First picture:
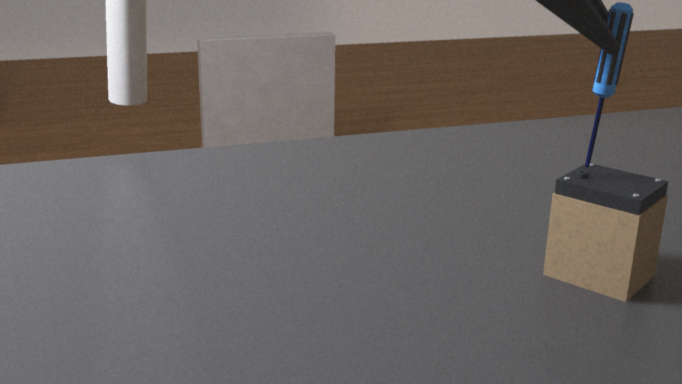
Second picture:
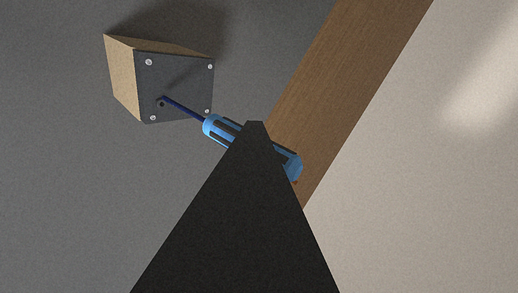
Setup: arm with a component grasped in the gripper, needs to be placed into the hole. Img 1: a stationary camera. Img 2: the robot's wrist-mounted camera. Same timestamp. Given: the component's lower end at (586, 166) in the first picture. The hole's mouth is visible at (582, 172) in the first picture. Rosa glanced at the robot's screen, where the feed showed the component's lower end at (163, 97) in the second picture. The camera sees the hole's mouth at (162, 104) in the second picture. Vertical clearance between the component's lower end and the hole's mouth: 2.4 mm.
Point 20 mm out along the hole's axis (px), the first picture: (586, 144)
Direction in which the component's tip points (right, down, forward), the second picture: [-0.77, -0.43, 0.47]

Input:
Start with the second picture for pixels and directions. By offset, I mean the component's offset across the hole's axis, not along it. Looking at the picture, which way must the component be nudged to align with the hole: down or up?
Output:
Down

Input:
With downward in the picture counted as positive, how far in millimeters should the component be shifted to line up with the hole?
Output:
+5.9 mm
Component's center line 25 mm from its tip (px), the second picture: (183, 108)
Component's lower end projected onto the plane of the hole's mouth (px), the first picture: (586, 169)

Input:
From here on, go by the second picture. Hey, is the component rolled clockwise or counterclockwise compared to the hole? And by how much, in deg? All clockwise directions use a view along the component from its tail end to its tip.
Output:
Unclear from this view: somewhere between 5° clockwise and 49° counterclockwise. I'd look again from closer, or from another side.
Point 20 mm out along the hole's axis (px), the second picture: (175, 113)

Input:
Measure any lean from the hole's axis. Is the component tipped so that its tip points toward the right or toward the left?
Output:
Its tip points toward the left.

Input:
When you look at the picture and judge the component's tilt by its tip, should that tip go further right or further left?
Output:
The tip should go further right.
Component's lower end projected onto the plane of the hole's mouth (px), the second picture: (161, 96)

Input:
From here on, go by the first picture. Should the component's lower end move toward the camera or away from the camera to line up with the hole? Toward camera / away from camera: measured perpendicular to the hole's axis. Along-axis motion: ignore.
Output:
Toward

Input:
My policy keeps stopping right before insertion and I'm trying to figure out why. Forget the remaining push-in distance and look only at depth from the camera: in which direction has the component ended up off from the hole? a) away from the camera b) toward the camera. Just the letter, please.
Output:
a

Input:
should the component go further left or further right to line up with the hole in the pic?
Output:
further left
